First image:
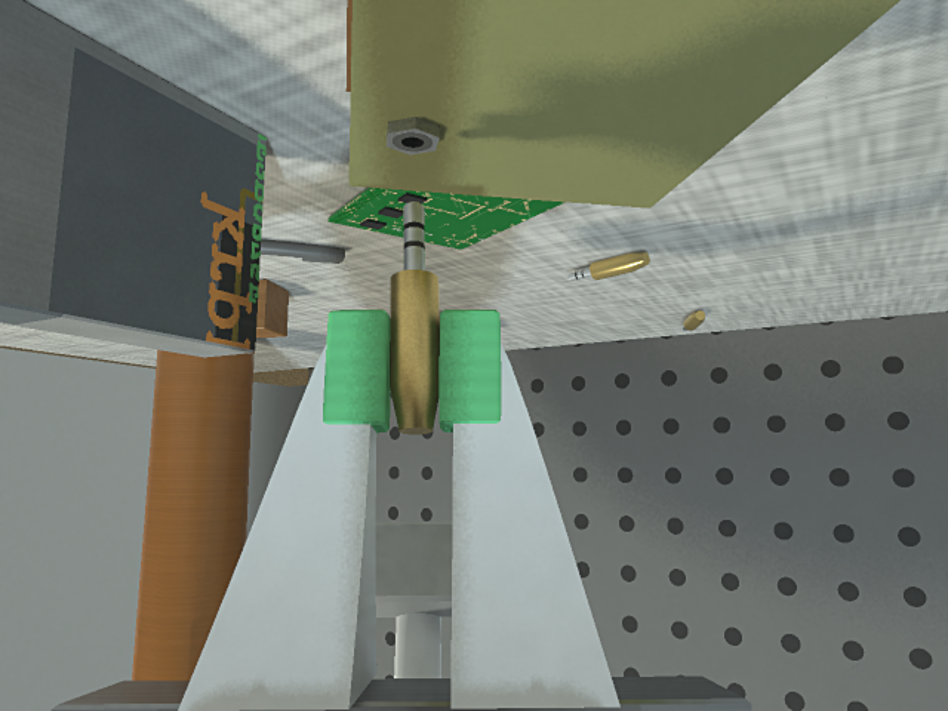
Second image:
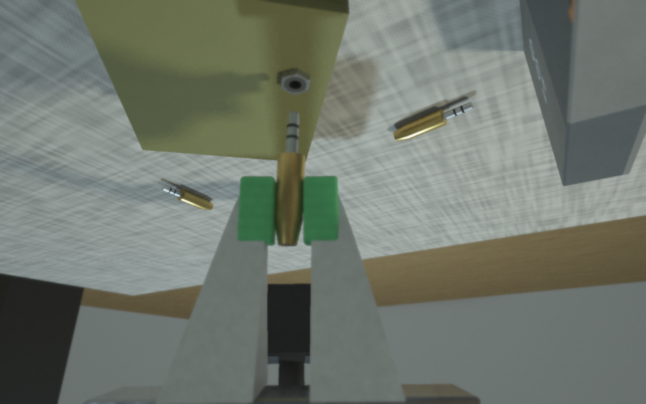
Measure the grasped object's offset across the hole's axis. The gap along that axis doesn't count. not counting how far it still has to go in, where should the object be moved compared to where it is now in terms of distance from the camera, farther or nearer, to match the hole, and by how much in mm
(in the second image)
farther, 0.7 mm
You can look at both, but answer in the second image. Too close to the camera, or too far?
Too close.
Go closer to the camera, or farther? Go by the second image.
Farther.
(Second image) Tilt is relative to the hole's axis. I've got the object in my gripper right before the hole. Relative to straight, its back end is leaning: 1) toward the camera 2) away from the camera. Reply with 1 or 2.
2
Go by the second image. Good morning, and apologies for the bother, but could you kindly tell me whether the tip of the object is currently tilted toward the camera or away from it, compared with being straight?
Toward
